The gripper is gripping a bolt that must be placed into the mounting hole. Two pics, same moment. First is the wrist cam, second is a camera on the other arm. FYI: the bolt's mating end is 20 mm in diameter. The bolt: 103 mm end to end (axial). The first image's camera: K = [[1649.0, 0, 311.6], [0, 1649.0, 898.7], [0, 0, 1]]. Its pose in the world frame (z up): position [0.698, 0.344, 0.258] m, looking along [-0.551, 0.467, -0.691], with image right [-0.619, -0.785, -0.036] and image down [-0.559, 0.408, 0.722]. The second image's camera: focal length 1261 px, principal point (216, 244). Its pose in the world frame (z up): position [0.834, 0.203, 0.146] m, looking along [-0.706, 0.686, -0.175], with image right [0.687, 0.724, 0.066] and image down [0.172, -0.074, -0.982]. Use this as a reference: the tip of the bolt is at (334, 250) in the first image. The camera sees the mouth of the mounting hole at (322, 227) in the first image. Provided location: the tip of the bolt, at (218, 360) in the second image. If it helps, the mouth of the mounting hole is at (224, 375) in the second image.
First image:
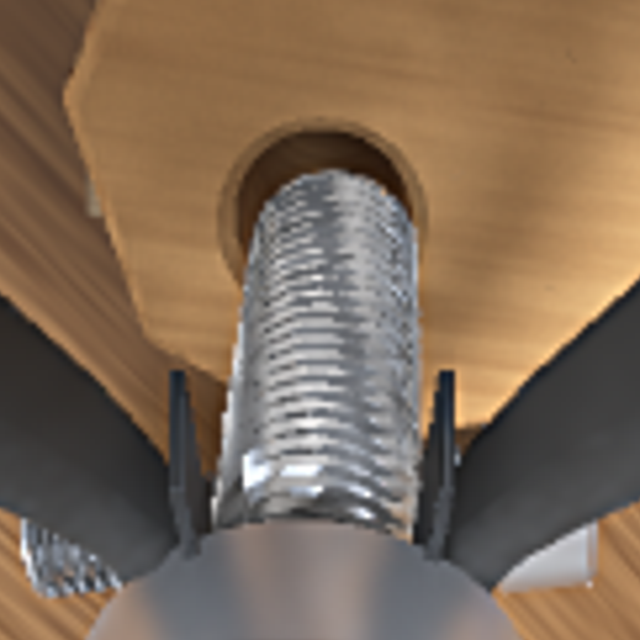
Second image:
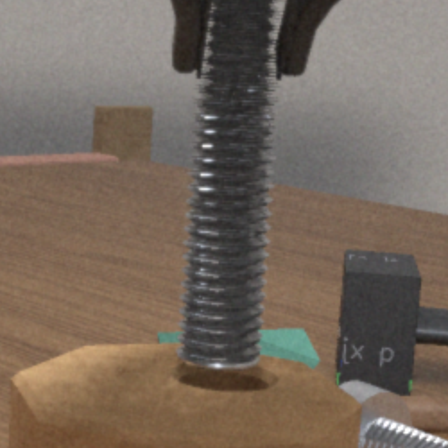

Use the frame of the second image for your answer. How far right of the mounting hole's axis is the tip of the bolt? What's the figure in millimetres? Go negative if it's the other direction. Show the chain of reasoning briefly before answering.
Leading end at (218, 360), mounting hole at (224, 375)
Gap along the axis ≈ 3.3 mm
Pushed straight in, it lands at (217, 373)
Its miss has a component of 6.9 px left
Scale that way ≈ 4.31 px/mm
Offset = 6.9 / 4.31 = 1.6 mm
So: -1.6
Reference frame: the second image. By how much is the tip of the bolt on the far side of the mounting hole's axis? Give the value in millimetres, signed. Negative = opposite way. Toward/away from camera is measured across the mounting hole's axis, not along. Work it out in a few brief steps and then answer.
The second image: leading end at (218, 360), mounting hole at (224, 375)
The first image: leading end at (334, 250), mounting hole at (322, 227)
Let g be the gap along the axis, d the offset away from the second image's camera, and s the offset to the right in the second image
s ≈ -1.6 mm
In the second image it looks 3.4 mm out along the axis: 0.96 g + 0.28 d = 3.4
In the first image it looks 2.4 mm out along the axis: 0.41 g + 0.91 d - 0.04 s = 2.4
Solving: g = 3.2 mm, d = 1.1 mm
So: 1.1
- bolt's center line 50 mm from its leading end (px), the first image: (320, 481)
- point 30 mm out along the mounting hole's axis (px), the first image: (313, 351)
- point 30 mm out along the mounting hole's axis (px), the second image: (233, 248)
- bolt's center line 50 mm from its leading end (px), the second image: (233, 145)
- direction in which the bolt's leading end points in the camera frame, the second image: [-0.07, 0.98, 0.18]
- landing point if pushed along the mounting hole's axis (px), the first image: (334, 238)
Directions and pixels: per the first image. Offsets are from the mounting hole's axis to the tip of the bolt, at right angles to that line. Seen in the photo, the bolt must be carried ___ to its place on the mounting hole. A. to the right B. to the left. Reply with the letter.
B
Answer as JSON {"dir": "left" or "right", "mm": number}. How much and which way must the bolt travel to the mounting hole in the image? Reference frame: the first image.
{"dir": "left", "mm": 1.5}
